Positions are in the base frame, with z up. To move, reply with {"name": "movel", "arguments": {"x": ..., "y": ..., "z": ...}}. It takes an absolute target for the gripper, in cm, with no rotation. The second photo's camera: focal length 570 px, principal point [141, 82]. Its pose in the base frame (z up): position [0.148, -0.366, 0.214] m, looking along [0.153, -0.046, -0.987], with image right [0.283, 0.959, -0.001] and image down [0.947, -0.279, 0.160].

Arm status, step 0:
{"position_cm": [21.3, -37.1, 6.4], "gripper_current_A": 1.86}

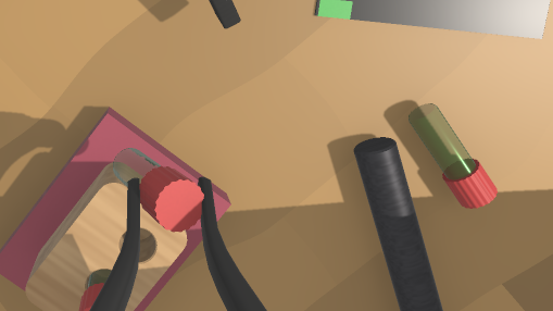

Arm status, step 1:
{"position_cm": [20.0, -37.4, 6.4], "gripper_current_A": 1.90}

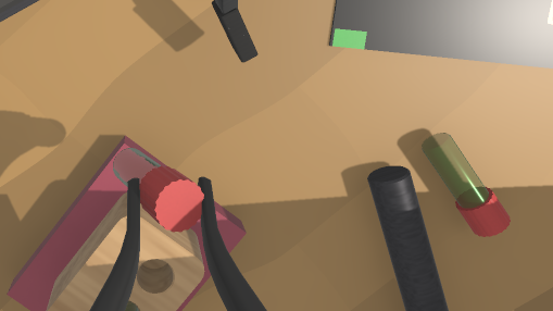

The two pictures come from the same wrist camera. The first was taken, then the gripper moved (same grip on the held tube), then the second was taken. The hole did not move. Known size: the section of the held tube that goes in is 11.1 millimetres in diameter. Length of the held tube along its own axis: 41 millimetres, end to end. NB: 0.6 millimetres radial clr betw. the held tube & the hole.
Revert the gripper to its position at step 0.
{"name": "movel", "arguments": {"x": 21.3, "y": -37.1, "z": 6.4}}
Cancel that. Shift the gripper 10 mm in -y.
{"name": "movel", "arguments": {"x": 20.0, "y": -38.4, "z": 6.4}}
